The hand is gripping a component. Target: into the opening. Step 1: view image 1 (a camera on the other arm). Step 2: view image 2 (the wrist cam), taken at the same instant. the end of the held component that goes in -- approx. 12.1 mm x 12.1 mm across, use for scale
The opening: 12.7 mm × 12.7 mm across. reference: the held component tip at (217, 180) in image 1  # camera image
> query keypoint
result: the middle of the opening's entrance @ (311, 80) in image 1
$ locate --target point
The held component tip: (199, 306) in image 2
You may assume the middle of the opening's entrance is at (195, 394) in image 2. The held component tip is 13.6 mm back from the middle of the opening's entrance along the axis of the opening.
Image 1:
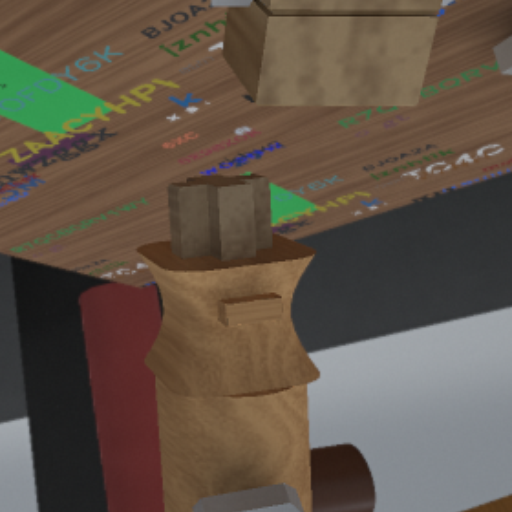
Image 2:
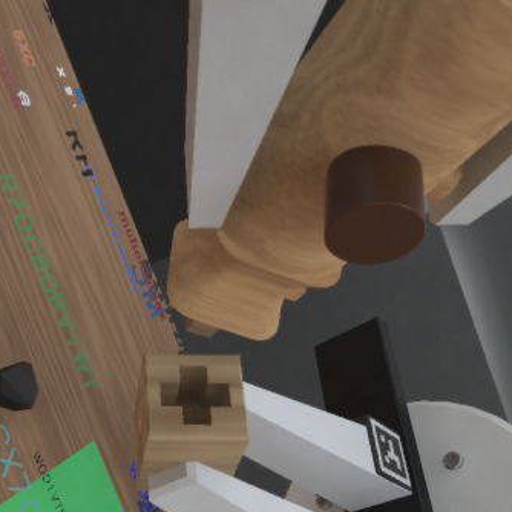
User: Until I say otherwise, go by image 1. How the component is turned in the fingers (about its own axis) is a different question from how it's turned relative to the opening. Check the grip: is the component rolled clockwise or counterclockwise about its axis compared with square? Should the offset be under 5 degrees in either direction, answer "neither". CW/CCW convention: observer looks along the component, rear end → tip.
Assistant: clockwise
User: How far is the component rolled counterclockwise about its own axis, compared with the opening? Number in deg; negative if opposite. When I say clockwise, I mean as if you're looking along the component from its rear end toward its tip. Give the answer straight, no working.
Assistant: -8
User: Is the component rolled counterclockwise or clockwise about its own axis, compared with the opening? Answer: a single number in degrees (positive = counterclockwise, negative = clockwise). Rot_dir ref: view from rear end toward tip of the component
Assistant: -8
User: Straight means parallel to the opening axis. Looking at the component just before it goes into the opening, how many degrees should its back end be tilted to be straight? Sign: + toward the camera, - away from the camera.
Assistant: -16°
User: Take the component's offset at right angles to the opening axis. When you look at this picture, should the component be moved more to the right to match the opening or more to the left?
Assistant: right
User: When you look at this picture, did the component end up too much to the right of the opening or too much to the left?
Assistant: left
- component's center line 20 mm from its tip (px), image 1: (225, 328)
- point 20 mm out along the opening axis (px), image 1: (286, 226)
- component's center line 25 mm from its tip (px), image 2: (280, 219)
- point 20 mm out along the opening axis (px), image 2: (214, 330)
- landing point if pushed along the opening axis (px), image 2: (188, 350)
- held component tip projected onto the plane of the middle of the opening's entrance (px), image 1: (230, 79)
